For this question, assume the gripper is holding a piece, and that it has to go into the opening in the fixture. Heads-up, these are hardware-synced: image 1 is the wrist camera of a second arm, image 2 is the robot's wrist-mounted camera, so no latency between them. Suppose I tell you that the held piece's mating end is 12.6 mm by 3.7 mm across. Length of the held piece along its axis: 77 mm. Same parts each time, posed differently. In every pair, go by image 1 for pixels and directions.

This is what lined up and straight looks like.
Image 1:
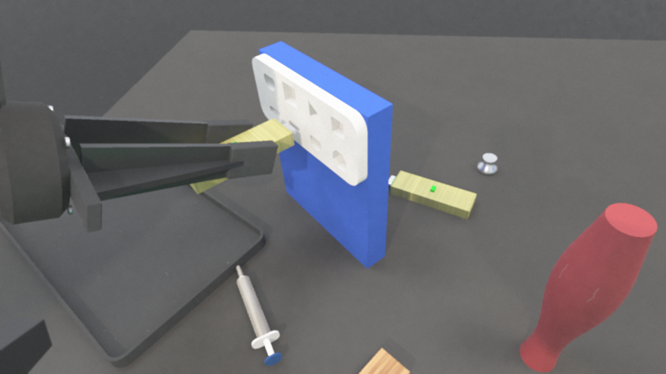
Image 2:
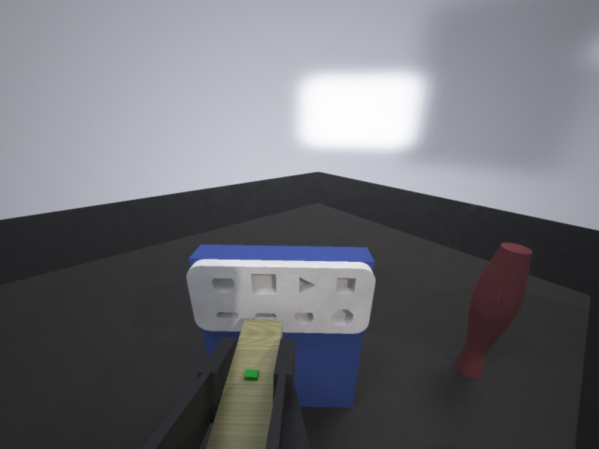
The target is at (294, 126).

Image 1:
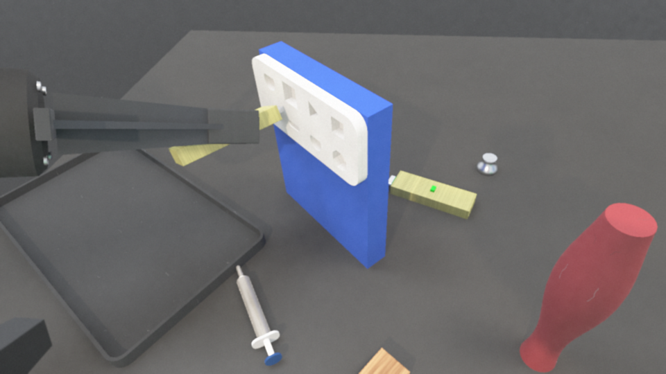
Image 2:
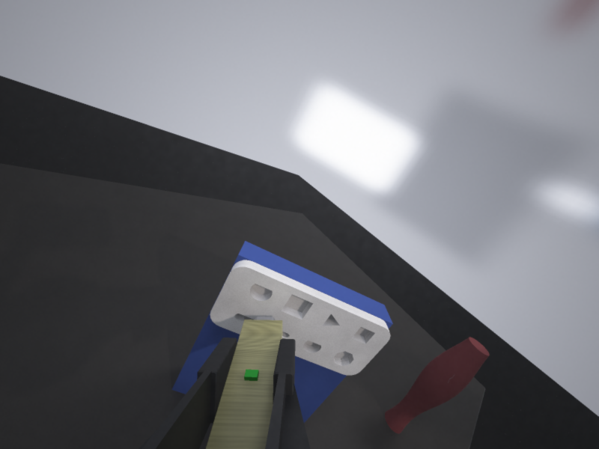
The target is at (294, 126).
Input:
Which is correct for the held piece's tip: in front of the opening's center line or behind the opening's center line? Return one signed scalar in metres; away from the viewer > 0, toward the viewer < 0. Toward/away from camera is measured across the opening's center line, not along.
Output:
+0.0065
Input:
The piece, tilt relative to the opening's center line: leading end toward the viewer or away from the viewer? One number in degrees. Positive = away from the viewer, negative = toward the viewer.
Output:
0
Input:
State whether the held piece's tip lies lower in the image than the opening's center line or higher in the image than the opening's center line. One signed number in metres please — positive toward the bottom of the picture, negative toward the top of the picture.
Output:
-0.0147
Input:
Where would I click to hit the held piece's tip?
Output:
(280, 109)
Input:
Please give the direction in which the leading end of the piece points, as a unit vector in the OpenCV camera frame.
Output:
[0.78, -0.46, 0.41]

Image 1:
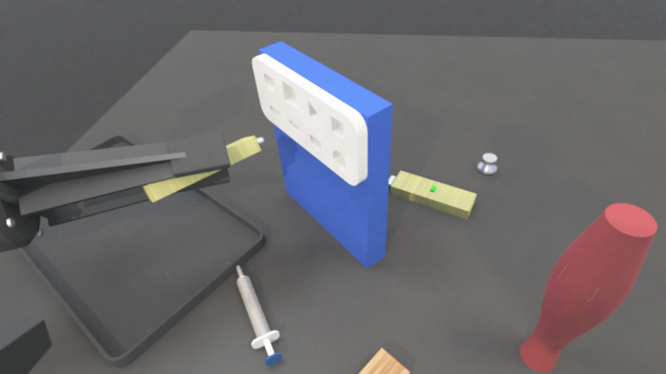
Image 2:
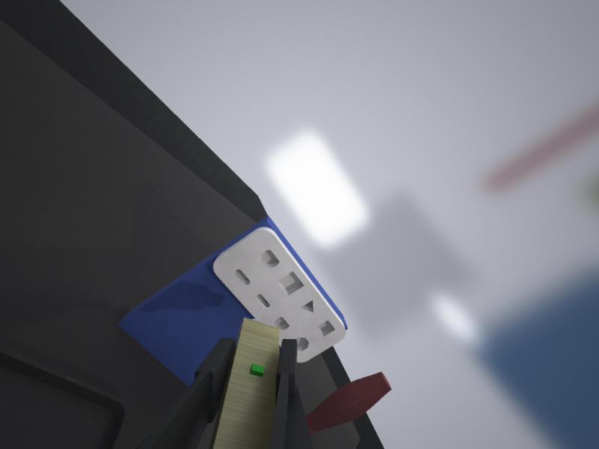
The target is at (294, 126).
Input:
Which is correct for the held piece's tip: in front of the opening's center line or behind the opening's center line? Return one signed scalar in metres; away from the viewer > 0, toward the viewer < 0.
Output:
+0.0005
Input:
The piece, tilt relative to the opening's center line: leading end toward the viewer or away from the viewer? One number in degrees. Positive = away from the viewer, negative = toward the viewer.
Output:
0
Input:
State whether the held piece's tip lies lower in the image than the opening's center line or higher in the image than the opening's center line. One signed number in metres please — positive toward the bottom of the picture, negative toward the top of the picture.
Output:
-0.0016
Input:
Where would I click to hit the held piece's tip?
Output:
(260, 140)
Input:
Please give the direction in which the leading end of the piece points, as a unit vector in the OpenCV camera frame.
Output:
[0.79, -0.45, 0.41]

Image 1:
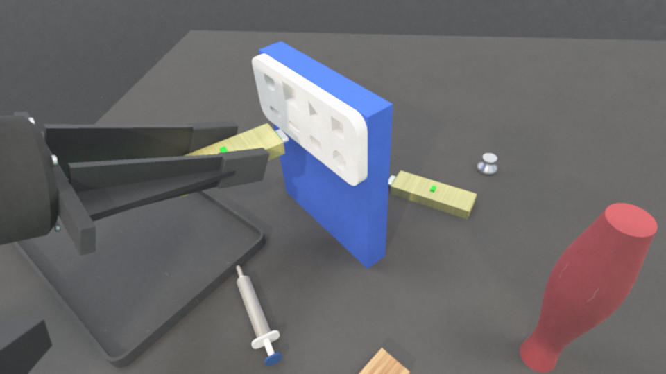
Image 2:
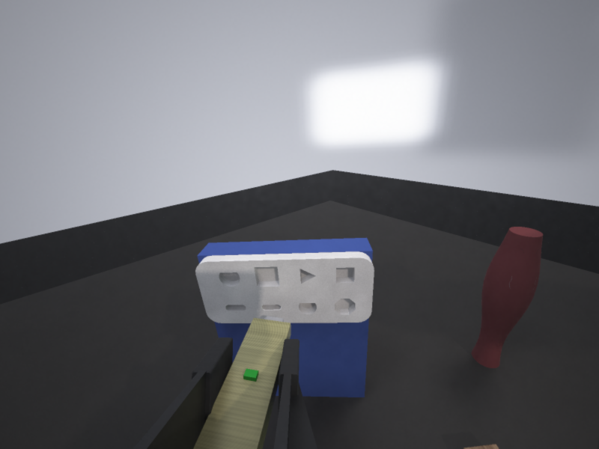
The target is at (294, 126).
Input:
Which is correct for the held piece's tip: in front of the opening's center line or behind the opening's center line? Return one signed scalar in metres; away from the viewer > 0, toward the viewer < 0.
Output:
-0.0035
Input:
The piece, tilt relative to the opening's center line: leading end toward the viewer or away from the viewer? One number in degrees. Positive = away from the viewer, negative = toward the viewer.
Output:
-5
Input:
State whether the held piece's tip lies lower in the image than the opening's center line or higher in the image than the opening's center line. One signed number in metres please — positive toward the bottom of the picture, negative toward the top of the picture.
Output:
+0.0023
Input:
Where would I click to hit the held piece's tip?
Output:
(284, 135)
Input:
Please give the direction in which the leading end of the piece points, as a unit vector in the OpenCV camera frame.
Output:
[0.84, -0.40, 0.35]
